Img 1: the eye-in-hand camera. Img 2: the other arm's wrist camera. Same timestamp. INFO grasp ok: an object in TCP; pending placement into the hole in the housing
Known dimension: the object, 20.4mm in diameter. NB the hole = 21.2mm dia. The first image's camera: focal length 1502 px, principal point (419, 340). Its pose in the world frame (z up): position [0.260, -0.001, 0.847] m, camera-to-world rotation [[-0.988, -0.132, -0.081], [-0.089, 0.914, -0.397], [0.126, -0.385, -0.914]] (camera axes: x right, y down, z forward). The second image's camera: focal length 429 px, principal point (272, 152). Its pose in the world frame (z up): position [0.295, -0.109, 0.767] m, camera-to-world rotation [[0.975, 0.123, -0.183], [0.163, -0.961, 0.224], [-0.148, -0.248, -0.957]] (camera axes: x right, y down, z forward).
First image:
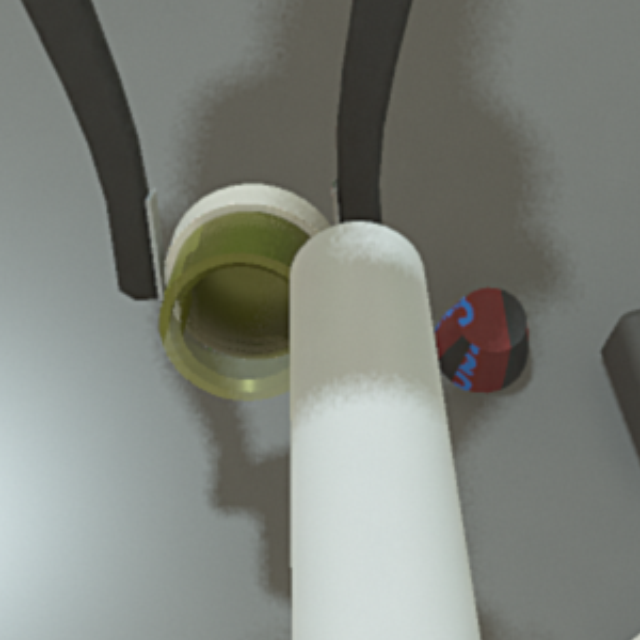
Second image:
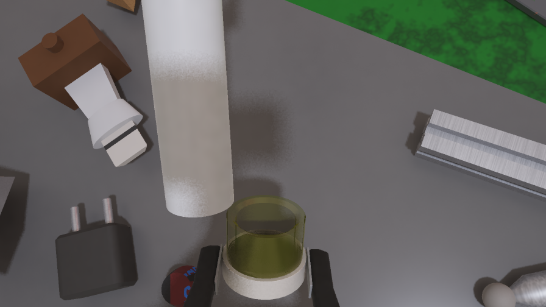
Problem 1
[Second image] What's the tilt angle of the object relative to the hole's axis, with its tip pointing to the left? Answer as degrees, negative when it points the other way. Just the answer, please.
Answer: -3
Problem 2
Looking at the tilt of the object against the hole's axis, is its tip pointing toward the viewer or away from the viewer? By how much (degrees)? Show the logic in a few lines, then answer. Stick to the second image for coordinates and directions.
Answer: If it were straight, the object would be seen about 59° from end-on
It's seen about 64° from end-on
Its back end leans 64 - 59 = 5° away from the viewer, so its tip points toward the viewer
Final answer: toward, 5 degrees
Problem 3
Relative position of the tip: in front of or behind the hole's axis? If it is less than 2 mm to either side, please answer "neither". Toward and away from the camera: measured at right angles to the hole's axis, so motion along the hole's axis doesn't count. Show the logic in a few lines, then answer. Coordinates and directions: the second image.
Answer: The second image: tip at (200, 201), hole at (266, 214)
The first image: tip at (357, 281), hole at (243, 328)
Let g be the gap along the axis, d the offset away from the second image's camera, and s the offset to the right in the second image
s ≈ -21.2 mm
In the second image it looks 3.3 mm out along the axis: 0.84 g + 0.53 d + 0.04 s = 3.3
In the first image it looks -10.3 mm out along the axis: 0.49 g + 0.81 d + 0.31 s = -10.3
Solving: g = 12.7 mm, d = -12.3 mm
Final answer: in front
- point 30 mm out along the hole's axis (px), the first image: (223, 427)
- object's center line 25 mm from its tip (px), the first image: (364, 375)
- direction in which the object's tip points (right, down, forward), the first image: [-0.08, -0.55, 0.83]
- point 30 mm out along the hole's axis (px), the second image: (269, 134)
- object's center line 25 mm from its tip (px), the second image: (193, 122)
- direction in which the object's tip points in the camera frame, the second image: [0.03, 0.94, 0.34]
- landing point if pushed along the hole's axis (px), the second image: (201, 236)
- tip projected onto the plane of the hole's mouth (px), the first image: (359, 244)
